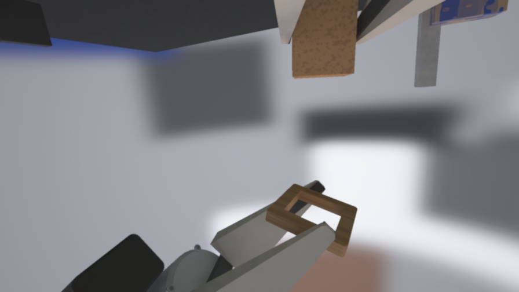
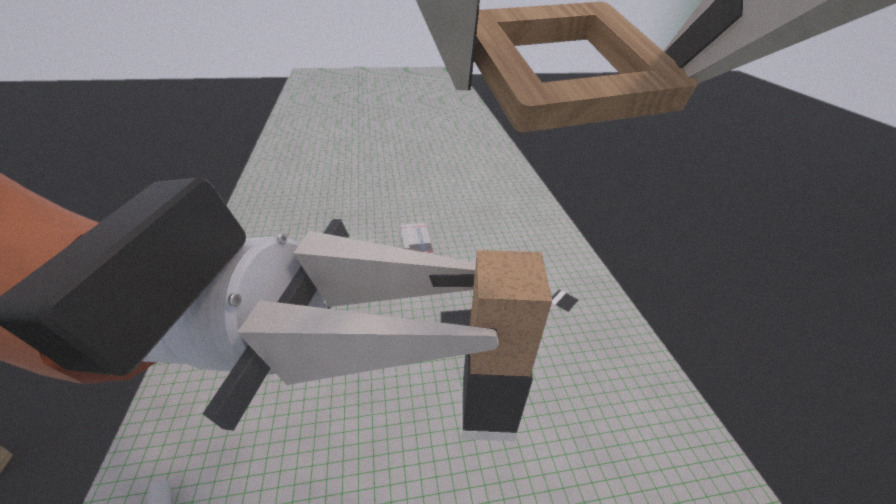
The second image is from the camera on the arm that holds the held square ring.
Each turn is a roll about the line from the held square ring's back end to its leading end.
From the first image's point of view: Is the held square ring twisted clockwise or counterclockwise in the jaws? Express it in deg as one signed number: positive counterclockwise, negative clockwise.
-18
